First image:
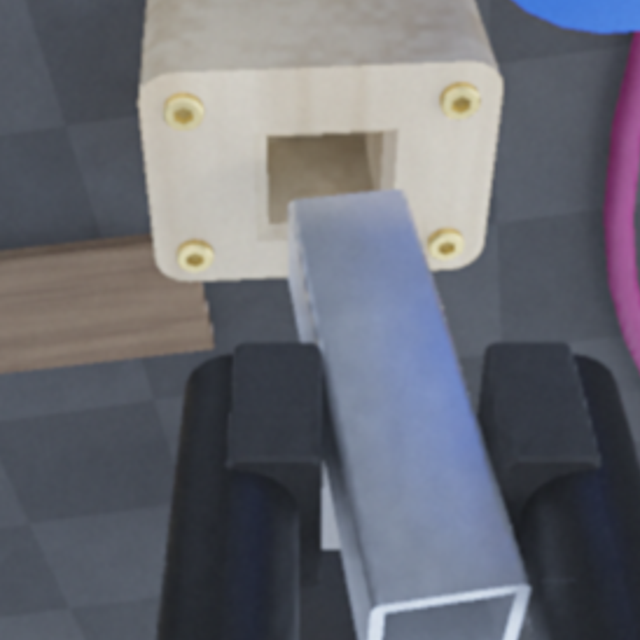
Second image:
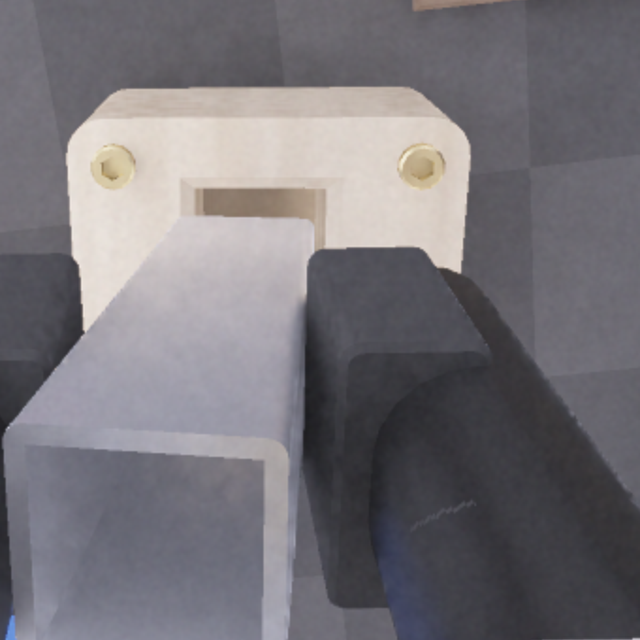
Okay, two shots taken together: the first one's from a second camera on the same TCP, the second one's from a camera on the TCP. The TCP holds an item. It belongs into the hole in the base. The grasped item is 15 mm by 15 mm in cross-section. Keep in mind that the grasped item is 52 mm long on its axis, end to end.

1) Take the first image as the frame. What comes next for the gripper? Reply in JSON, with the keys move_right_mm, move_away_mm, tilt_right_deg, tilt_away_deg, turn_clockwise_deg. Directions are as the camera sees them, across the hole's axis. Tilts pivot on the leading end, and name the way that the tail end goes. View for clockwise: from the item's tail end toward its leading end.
{"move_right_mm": -1.9, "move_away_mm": -0.2, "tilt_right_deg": -5, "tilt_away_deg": -5, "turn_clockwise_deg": 0}
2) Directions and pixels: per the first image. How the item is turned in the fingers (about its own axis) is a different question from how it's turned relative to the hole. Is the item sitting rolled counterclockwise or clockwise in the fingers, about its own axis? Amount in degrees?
1 degree clockwise
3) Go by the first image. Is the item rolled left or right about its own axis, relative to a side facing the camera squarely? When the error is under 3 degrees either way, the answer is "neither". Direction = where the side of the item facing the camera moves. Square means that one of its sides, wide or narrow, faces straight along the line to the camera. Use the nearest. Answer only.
Right
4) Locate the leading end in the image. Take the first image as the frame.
x=346, y=235
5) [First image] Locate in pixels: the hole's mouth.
x=325, y=186
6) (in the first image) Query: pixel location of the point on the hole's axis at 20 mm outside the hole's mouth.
x=338, y=293
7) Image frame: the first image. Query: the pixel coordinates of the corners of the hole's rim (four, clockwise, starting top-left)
x=266, y=143, x=385, y=139, x=380, y=227, x=268, y=232
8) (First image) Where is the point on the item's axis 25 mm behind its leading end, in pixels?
x=386, y=397
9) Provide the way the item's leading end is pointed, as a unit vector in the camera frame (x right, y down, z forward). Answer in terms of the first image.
[-0.16, -0.67, 0.73]
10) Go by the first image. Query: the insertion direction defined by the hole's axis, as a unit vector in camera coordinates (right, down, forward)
[-0.07, -0.61, 0.79]
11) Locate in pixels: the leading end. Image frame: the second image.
x=243, y=284
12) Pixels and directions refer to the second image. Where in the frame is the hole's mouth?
x=260, y=255
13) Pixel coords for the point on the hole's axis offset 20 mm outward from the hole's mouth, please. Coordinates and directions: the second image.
x=261, y=321
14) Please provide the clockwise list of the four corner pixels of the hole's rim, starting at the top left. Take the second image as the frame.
x=193, y=191, x=328, y=192, x=324, y=316, x=195, y=315
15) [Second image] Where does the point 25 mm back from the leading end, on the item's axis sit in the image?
x=213, y=370
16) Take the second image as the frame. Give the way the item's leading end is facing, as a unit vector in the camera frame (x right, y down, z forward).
[0.15, -0.24, 0.96]
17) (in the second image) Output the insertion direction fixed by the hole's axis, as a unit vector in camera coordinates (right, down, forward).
[0.06, -0.32, 0.95]
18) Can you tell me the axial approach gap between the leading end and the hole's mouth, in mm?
9.8
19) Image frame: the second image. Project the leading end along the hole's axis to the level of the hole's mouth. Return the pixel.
x=244, y=255
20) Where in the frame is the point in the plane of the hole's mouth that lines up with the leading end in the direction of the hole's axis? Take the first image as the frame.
x=339, y=186
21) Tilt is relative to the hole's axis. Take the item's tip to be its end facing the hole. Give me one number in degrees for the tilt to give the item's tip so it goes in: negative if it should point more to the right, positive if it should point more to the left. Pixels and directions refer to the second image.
+5°
